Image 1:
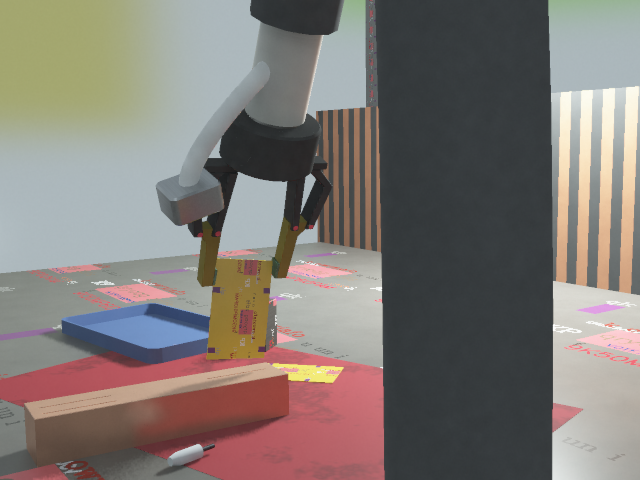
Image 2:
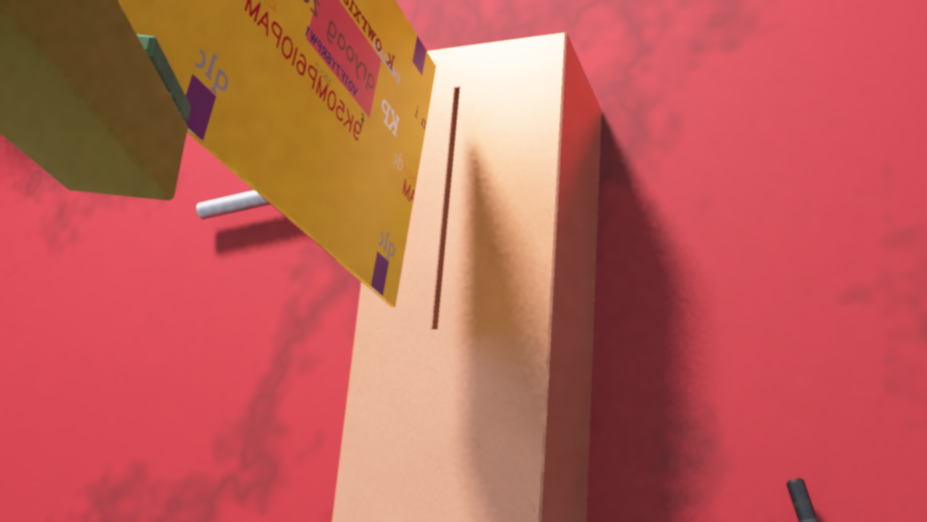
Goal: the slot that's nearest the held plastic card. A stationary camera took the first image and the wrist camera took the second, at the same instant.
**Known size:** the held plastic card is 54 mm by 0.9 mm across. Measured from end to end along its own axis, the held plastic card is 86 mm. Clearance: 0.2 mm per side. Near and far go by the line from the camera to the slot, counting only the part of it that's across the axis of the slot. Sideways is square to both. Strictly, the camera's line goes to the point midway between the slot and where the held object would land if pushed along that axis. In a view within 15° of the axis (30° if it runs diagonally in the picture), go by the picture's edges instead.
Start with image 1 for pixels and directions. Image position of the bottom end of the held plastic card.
(235, 358)
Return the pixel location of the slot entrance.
(236, 373)
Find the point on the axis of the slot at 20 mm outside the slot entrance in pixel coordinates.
(236, 351)
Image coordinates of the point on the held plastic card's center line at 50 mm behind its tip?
(240, 301)
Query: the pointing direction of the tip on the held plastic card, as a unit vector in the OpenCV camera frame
[-0.09, 0.99, 0.05]
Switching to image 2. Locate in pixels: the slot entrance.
(446, 202)
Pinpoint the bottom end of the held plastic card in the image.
(415, 179)
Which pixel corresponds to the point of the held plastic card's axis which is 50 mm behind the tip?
(277, 7)
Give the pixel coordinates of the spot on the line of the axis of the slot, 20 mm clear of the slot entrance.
(406, 164)
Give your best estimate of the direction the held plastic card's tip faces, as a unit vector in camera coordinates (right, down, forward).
[0.35, 0.41, 0.84]
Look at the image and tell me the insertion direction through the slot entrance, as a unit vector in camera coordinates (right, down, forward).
[0.36, 0.30, 0.89]
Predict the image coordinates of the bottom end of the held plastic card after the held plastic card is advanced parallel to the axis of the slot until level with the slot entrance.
(440, 203)
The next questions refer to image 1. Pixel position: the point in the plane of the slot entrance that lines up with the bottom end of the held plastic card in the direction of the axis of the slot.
(236, 373)
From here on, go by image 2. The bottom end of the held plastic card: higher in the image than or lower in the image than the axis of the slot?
lower
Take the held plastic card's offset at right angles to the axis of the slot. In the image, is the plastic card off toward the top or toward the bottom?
Bottom
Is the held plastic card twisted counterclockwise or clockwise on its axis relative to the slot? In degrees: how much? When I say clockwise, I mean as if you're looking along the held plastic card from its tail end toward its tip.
0°
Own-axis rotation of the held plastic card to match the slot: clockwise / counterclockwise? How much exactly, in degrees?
0°
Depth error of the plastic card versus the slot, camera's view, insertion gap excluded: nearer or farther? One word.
farther
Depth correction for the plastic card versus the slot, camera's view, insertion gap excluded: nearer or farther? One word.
nearer
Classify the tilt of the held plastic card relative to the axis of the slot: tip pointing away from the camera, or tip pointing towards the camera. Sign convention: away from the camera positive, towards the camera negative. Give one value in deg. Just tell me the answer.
-5
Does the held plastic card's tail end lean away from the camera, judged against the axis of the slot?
yes
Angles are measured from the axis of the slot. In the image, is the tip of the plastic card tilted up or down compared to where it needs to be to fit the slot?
down
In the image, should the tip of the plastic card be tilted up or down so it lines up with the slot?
up
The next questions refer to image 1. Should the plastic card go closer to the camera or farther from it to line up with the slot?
Closer
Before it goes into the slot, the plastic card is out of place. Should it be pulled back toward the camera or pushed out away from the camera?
Pulled back
